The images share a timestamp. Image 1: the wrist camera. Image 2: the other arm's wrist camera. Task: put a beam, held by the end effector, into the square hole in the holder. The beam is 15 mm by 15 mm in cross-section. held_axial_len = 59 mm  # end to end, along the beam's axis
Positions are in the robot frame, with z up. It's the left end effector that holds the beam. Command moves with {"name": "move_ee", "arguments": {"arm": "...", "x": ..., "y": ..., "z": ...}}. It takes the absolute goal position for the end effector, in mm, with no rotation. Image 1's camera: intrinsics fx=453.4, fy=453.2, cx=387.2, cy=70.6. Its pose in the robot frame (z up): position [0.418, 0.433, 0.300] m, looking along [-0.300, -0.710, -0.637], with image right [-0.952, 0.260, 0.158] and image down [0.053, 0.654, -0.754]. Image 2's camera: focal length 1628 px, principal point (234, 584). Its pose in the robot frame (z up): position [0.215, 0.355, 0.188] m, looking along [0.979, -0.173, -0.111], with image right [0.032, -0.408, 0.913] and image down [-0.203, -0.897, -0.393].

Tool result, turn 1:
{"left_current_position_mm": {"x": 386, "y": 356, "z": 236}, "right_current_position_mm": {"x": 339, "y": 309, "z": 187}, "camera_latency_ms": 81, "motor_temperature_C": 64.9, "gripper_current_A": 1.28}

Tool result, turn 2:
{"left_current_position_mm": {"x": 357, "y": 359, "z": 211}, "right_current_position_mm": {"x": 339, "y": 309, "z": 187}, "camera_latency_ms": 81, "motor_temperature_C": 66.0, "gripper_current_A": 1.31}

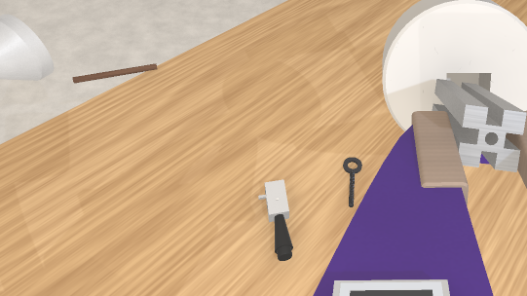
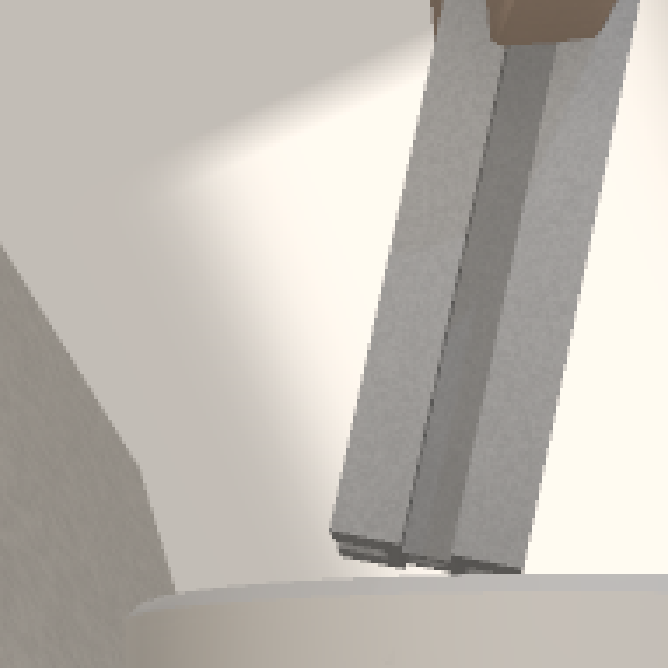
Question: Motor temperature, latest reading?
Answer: 66.0 C
